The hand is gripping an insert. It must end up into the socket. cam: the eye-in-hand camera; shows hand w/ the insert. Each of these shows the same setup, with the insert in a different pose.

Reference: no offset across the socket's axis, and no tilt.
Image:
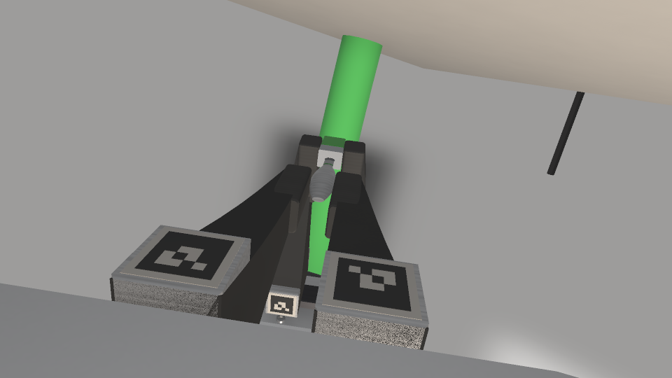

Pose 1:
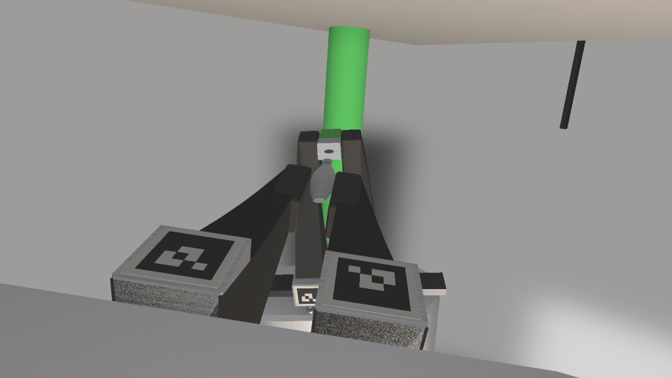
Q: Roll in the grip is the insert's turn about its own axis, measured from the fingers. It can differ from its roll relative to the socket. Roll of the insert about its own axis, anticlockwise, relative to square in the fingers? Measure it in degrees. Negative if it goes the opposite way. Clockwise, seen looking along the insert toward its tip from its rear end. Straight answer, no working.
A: 9.5
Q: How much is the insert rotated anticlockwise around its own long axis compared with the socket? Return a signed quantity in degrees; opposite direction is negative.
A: 0.0
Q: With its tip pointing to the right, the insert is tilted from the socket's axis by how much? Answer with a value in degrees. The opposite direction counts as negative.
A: 0.2
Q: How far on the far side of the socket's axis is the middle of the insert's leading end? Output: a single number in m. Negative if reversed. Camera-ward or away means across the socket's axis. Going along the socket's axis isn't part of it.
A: 0.0000
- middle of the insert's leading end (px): [327, 160]
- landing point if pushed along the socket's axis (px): [329, 151]

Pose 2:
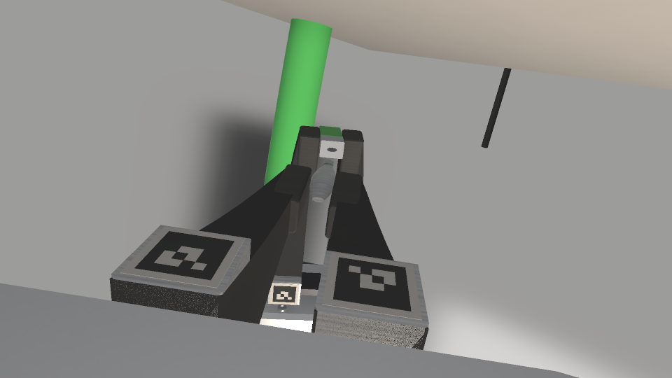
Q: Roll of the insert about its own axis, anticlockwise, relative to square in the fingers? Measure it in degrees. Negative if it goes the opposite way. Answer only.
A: 0.0
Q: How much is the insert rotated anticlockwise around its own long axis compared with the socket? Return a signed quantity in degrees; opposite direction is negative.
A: -0.3
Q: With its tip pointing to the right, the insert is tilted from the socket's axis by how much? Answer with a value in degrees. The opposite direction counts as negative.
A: 8.2
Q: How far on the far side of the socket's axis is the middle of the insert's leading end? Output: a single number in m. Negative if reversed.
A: 0.0022
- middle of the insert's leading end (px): [329, 161]
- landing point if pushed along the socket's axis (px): [328, 155]

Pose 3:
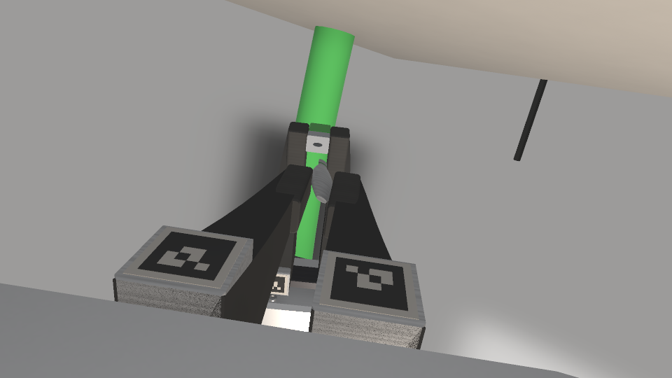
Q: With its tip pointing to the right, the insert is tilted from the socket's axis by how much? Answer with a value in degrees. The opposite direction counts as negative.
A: -1.2
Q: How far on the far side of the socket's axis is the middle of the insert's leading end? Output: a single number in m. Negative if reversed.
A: 0.0017
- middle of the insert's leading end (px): [322, 161]
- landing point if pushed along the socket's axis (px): [324, 149]

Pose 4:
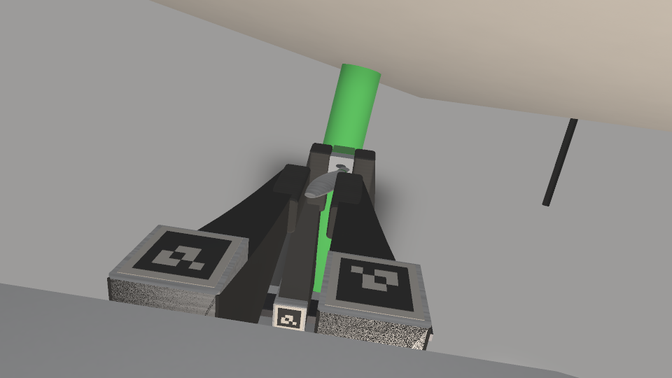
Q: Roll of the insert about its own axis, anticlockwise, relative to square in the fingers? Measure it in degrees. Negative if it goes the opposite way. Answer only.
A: 0.6
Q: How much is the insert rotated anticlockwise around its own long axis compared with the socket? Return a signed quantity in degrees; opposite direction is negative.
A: 0.5
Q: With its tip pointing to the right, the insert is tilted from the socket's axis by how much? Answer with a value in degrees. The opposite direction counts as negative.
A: 14.6
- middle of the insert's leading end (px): [345, 168]
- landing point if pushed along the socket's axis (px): [345, 166]

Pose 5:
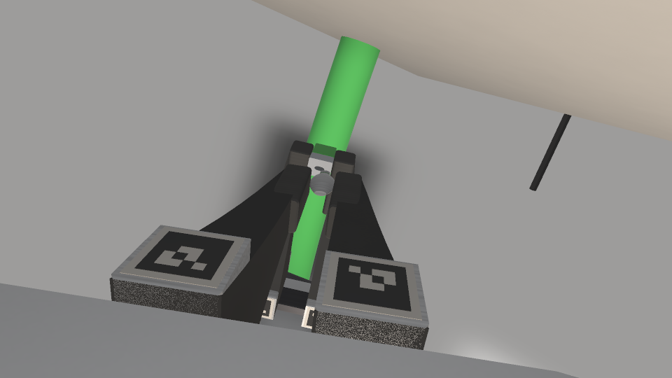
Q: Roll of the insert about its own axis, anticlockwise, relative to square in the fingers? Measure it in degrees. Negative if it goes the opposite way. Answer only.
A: 0.2
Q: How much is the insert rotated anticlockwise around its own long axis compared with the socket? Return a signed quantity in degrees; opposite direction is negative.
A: 5.3
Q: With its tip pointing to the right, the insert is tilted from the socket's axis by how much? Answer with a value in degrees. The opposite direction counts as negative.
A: -0.4
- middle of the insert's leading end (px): [325, 172]
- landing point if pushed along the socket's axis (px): [325, 170]

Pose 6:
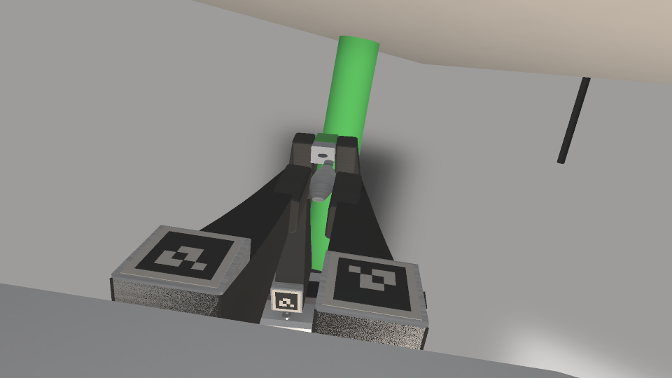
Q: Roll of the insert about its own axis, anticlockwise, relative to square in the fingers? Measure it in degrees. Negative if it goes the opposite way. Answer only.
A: 3.4
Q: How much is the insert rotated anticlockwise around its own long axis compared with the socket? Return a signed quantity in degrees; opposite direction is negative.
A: -0.2
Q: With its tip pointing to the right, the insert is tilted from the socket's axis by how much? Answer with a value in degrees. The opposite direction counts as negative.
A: 0.0
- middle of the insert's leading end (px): [329, 161]
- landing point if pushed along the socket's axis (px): [330, 156]

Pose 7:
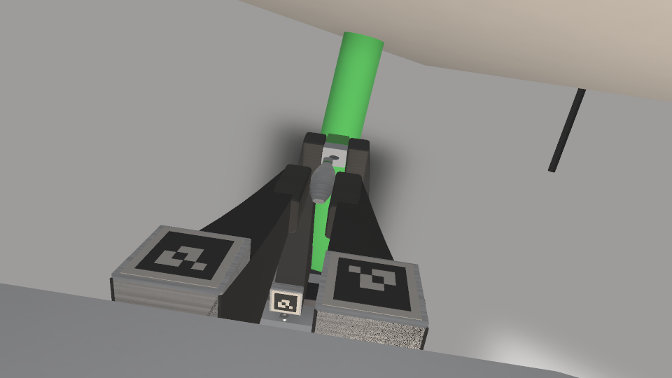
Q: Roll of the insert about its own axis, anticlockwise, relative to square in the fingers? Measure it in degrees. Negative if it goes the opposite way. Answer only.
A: 0.0
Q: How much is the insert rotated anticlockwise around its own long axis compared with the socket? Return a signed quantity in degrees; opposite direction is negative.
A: 0.0
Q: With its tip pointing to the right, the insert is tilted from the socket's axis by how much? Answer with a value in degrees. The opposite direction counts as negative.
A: -1.3
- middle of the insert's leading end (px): [328, 158]
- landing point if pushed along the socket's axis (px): [328, 156]
